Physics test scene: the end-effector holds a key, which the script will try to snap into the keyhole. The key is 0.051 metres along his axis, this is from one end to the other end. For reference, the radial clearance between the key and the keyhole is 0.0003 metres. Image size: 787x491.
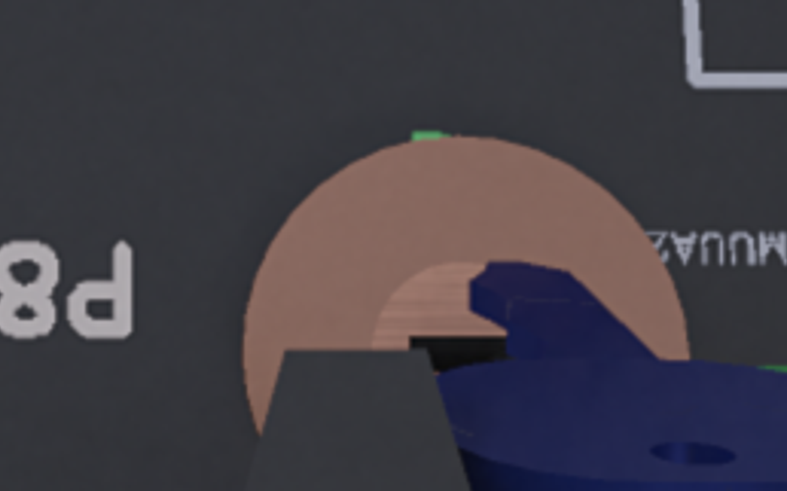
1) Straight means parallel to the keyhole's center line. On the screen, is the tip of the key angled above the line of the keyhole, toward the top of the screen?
Yes
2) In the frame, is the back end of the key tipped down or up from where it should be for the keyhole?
down
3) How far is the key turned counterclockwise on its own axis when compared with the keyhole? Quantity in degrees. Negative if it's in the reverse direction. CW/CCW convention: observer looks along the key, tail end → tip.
0
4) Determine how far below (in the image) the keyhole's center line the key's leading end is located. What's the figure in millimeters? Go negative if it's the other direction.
-3.6
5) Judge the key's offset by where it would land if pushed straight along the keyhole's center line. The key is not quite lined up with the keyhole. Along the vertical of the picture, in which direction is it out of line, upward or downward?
Upward
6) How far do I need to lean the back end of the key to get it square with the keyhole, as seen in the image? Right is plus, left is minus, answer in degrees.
-3°
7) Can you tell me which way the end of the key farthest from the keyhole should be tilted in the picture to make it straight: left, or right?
Left
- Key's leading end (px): (503, 276)
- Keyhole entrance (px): (464, 354)
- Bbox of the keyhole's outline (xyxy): [408, 335, 521, 373]
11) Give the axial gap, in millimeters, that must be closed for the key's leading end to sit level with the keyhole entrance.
Hard to tell from nearly end-on: about 13 to 33 mm. A side view would help.
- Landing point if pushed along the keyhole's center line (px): (475, 303)
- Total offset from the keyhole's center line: 3.7 mm
